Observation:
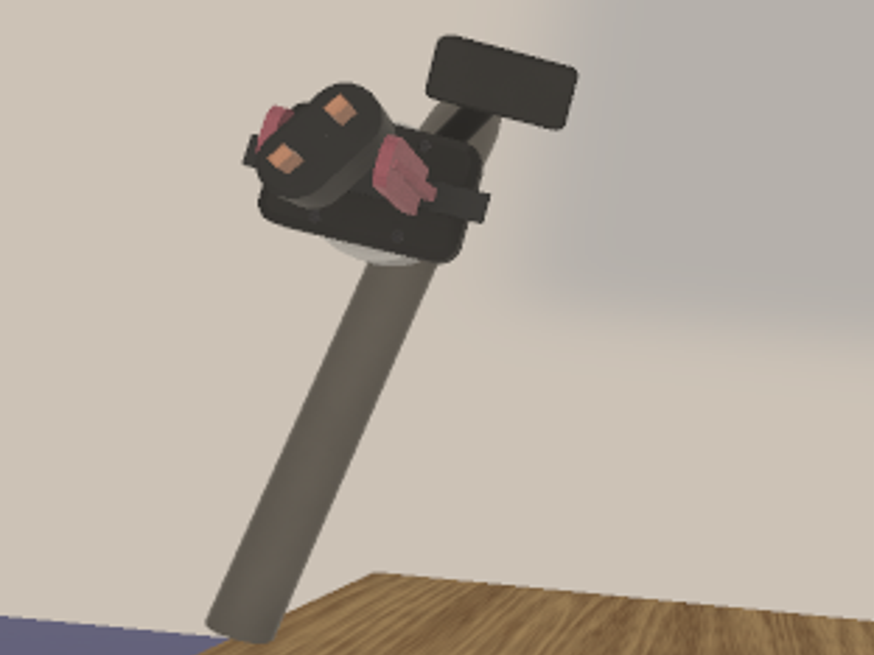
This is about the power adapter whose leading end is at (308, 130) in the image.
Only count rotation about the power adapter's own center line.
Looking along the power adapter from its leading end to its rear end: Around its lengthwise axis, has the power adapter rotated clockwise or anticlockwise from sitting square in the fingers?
clockwise
